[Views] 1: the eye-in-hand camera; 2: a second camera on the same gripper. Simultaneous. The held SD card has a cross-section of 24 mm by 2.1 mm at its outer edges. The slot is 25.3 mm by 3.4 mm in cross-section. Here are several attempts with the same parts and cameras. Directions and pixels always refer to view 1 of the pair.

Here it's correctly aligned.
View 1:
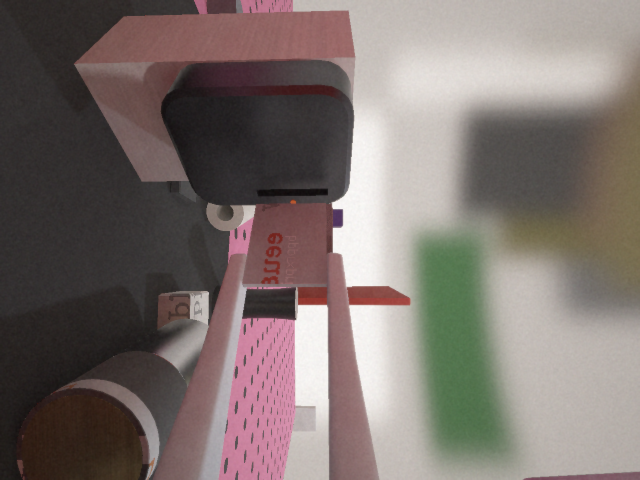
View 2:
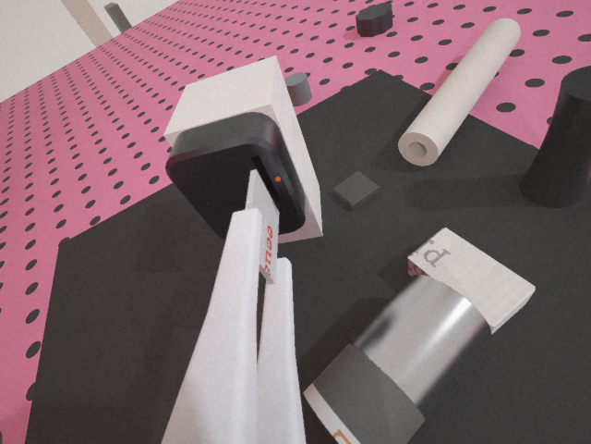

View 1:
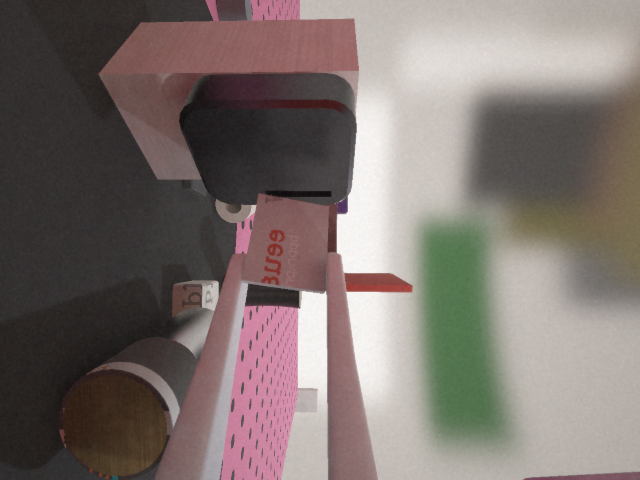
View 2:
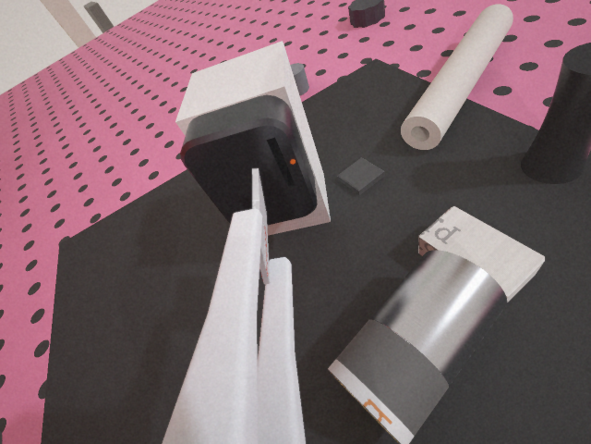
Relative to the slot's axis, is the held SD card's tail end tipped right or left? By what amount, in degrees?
Left, 1°
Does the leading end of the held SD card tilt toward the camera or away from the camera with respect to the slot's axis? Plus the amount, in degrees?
Toward, 3°
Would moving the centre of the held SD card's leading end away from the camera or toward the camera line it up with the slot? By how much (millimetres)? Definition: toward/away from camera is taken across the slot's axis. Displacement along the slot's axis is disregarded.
Away, 8.9 mm
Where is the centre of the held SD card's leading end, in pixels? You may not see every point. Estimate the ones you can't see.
[294, 201]
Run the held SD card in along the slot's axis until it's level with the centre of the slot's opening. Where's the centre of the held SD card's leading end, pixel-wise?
[296, 176]
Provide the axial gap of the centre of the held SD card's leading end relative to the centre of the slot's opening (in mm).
12.4 mm

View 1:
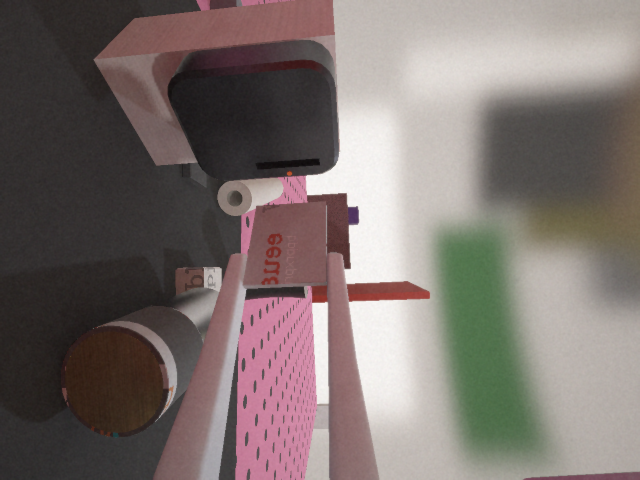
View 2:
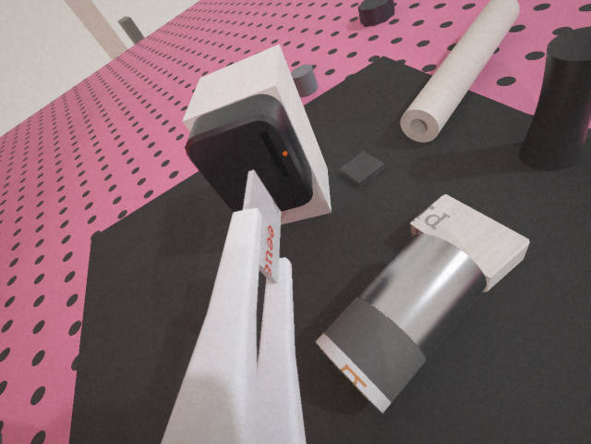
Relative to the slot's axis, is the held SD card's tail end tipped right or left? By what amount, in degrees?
0°
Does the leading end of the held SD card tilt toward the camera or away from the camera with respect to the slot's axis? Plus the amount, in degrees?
0°
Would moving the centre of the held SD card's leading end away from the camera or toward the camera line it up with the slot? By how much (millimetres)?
Away, 2.0 mm
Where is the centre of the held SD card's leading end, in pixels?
[291, 205]
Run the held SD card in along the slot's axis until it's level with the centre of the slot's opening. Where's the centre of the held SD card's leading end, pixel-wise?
[294, 160]
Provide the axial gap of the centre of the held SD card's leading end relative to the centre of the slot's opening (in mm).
24.5 mm

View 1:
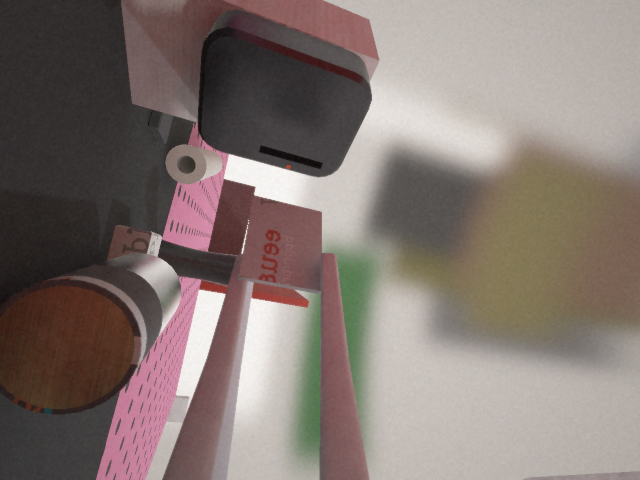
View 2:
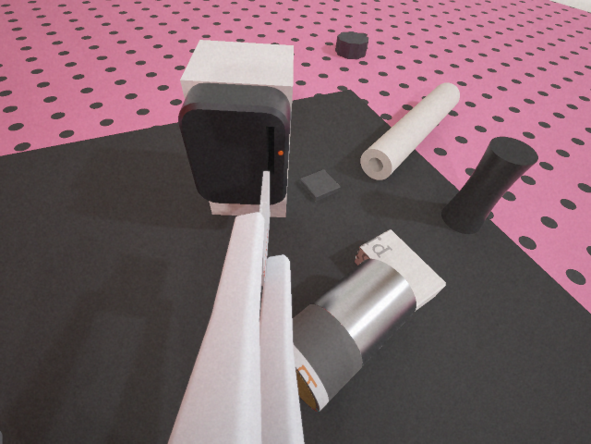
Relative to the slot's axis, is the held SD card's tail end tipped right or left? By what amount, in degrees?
0°
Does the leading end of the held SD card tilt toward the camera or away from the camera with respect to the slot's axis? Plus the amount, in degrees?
0°
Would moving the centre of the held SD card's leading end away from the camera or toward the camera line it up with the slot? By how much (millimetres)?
Toward, 0.2 mm
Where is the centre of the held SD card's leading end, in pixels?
[288, 205]
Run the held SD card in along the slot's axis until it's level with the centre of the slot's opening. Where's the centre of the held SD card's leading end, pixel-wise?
[292, 158]
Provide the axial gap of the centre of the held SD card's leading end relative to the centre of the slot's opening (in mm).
26.1 mm
